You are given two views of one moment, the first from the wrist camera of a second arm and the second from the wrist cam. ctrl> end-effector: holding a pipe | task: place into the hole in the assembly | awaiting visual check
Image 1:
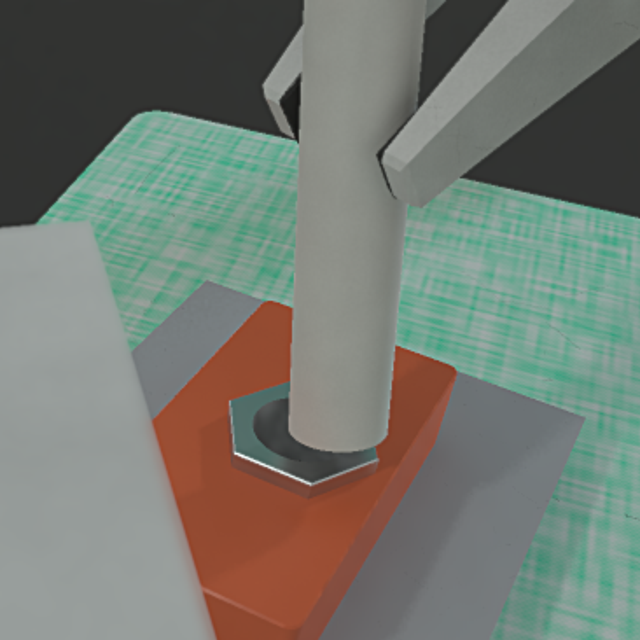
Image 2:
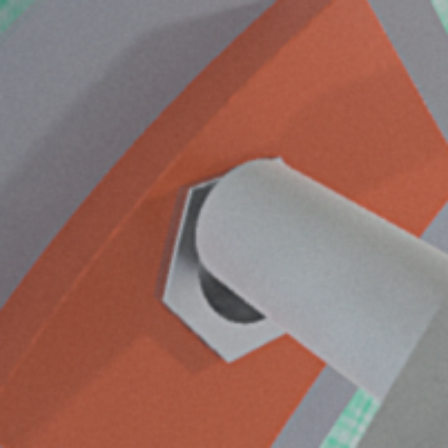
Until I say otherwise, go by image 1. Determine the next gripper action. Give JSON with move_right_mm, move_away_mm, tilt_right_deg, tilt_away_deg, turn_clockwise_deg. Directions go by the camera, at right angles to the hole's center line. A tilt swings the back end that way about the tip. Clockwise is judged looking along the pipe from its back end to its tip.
{"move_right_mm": -9.8, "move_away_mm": 5.9, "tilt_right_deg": 8, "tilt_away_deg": -11, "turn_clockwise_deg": 0}
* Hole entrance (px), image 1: x=302, y=428
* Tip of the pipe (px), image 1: x=337, y=428
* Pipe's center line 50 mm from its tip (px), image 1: x=348, y=254
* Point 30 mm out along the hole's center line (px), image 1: x=320, y=343
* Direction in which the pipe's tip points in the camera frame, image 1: [0.02, 0.85, 0.52]
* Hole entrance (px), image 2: x=253, y=260
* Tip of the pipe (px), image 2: x=251, y=221
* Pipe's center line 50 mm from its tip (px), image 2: x=405, y=322
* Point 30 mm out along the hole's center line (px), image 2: x=332, y=283
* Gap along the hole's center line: 7.3 mm
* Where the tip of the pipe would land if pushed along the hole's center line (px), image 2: x=234, y=217
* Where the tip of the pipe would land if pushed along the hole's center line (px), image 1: x=333, y=448
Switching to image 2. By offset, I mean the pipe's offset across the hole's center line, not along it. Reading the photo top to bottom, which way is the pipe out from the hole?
Toward the top
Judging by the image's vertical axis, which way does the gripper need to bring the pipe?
Down
